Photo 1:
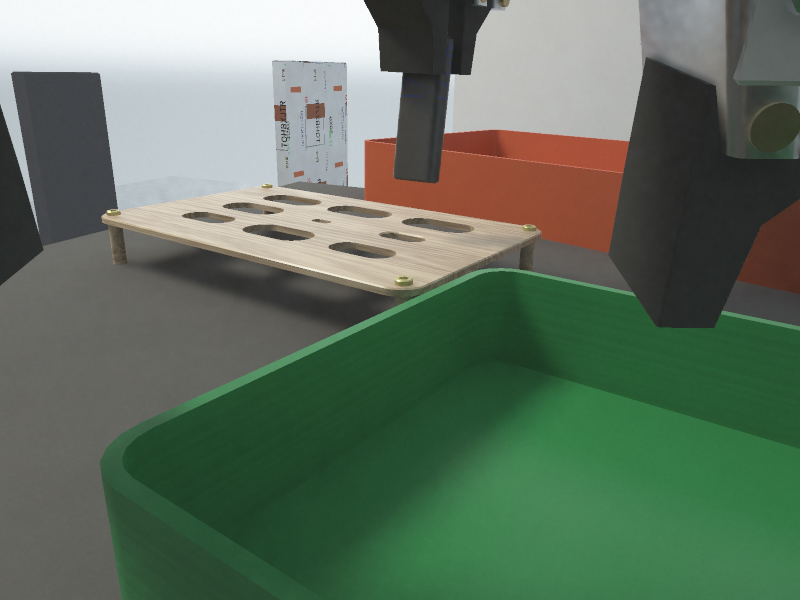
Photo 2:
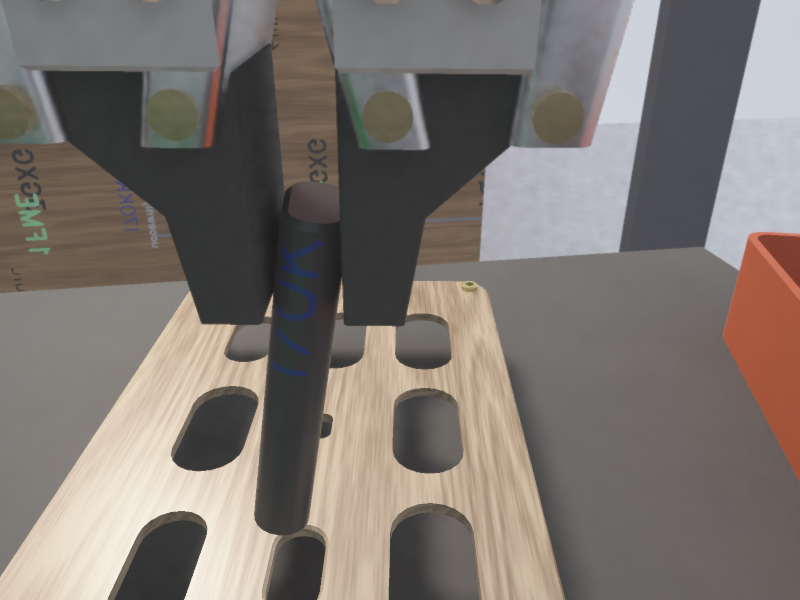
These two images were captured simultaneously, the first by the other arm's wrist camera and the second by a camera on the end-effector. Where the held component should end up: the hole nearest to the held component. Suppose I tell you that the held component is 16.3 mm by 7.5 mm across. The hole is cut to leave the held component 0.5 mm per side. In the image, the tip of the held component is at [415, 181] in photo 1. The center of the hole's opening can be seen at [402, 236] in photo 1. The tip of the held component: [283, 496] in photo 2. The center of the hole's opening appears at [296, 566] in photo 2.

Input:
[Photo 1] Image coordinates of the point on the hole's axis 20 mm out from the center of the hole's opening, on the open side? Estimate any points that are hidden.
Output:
[403, 178]

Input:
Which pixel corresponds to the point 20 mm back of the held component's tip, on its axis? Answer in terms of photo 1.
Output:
[421, 118]

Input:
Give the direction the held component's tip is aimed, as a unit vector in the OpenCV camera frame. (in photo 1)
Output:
[-0.10, 0.97, 0.21]

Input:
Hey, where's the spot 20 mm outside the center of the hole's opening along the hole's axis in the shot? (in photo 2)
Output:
[288, 471]

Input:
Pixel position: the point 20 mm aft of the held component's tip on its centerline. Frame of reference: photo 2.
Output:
[296, 380]

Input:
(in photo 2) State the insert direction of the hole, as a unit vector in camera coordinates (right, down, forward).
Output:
[-0.01, 0.89, 0.45]

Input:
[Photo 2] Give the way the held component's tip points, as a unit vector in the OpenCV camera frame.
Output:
[-0.16, 0.89, 0.43]

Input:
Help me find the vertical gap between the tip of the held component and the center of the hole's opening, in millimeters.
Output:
19.5

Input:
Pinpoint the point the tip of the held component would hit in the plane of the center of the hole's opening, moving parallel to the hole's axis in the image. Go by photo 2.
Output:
[292, 590]

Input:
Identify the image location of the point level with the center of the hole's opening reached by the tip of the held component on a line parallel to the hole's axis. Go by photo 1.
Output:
[414, 238]

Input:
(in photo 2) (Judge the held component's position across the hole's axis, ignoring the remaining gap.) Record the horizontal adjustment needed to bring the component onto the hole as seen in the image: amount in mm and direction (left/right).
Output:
1.0 mm right

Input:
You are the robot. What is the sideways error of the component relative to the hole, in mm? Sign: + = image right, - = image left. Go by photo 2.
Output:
-1.0 mm

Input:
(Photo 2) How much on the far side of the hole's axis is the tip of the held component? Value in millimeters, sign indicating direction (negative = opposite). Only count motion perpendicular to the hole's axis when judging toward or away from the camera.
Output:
-4.6

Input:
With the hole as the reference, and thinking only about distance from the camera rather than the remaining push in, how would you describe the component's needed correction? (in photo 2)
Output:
Further from the camera

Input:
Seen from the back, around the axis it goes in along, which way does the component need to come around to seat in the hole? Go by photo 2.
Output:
Clockwise

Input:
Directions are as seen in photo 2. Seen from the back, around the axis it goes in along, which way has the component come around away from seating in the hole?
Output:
Counterclockwise

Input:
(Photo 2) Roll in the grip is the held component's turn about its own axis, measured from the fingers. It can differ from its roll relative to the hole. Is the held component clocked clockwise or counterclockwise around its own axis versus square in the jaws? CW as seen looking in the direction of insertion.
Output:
counterclockwise

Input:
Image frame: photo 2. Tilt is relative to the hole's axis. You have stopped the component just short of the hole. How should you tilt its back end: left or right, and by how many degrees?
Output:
Left, 9°

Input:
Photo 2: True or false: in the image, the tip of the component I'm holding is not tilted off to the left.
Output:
False

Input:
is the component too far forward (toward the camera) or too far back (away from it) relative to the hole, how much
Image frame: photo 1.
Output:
too far forward, 2.6 mm

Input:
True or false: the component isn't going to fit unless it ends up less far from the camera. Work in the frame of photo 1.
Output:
False
